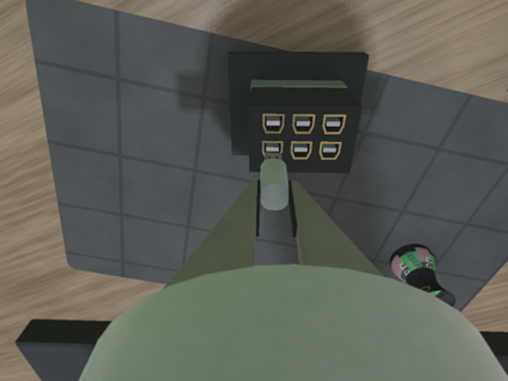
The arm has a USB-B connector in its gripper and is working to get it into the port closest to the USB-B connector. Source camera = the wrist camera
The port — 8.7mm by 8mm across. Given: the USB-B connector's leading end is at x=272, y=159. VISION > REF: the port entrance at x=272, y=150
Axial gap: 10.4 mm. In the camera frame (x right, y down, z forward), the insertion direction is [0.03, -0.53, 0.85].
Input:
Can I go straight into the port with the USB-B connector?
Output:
Yes. It's lined up and straight, so guide it straight in.
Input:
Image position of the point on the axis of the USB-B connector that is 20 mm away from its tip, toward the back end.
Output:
x=273, y=179
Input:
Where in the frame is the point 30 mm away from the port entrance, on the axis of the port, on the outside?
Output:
x=273, y=178
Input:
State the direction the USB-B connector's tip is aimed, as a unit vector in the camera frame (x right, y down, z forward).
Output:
[0.03, -0.53, 0.85]
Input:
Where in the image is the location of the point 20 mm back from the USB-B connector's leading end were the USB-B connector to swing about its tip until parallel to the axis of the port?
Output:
x=273, y=179
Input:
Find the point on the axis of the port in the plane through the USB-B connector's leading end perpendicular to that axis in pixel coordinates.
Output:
x=272, y=158
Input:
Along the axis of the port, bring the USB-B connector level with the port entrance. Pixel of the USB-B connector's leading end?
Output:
x=272, y=150
